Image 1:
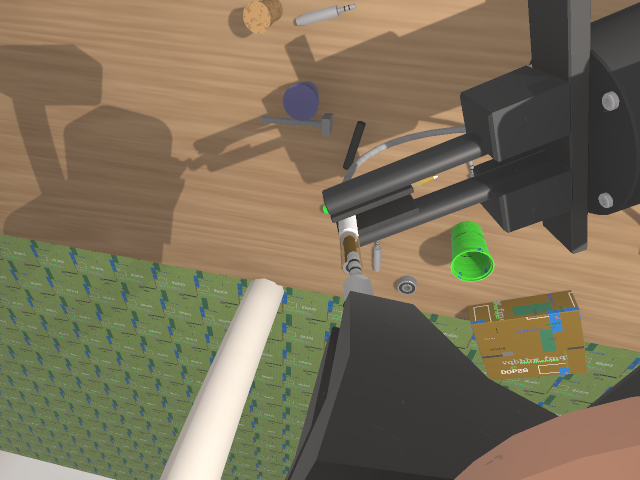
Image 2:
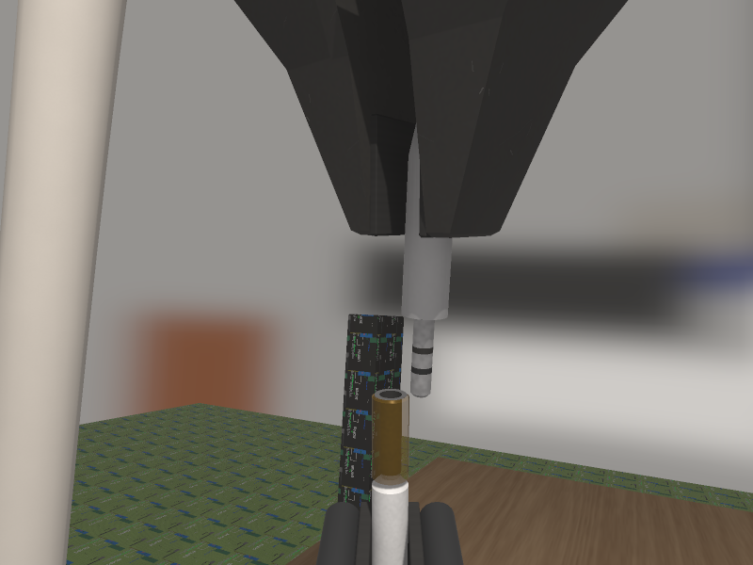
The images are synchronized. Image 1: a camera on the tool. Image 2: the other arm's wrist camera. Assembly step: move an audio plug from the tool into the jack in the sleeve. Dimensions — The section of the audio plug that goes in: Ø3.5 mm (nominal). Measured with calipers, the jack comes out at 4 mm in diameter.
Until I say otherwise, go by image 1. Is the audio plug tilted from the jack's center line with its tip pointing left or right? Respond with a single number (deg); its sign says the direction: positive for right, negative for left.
-1.3

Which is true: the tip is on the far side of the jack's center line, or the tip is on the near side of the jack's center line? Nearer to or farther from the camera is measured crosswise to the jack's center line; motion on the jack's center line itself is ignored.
Near side

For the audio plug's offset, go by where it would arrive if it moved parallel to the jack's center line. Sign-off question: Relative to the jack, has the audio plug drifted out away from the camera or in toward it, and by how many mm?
In toward the camera, 5.3 mm

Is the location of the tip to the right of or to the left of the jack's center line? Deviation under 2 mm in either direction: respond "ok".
ok

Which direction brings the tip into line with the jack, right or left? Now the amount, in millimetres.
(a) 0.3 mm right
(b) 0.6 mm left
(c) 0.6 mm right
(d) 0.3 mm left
b

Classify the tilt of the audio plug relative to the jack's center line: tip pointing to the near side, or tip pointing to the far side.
Far side
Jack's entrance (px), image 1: (352, 267)
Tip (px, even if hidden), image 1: (352, 255)
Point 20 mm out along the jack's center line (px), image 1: (356, 315)
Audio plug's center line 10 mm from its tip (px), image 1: (355, 276)
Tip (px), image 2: (420, 394)
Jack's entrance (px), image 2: (390, 394)
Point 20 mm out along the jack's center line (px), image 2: (391, 280)
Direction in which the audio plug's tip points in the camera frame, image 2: [-0.04, 0.99, 0.16]
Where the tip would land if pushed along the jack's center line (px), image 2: (420, 398)
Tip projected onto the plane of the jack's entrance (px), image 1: (352, 253)
